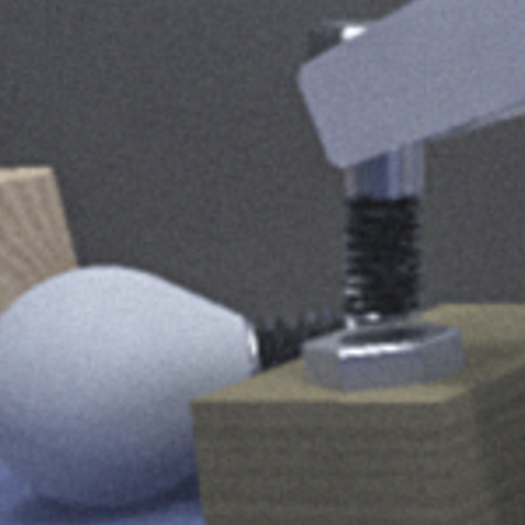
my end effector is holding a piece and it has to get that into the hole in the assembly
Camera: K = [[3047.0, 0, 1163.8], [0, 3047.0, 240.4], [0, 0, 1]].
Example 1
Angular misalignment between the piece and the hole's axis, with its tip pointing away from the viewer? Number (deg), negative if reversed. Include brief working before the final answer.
If it were straight, the piece would be seen about 80° from end-on
It's seen about 81° from end-on
Its top leans 81 - 80 = 1° away from the viewer, so its tip points toward the viewer
So: -1
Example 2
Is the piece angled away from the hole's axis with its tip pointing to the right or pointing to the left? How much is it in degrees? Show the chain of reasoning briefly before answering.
Tip at x=382, y=316
20 mm back along its center line: x=383, y=182
If it were straight, that would be at x=367, y=183
The difference has a component of 15.2 px to the right
At about 7.02 px/mm, that's 15.2 / 7.02 = 2.2 mm
Its top leans asin(2.2 / 20) = 6° that way, so its tip points to the left
So: left, 6°
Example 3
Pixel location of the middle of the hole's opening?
x=382, y=335
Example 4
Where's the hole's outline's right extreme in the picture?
x=425, y=331
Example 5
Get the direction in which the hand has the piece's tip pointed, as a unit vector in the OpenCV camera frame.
[-0.03, 0.99, 0.12]
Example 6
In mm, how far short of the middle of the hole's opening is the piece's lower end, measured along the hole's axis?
3.0 mm
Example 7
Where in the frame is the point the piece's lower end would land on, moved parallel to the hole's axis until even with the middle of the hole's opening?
x=384, y=336
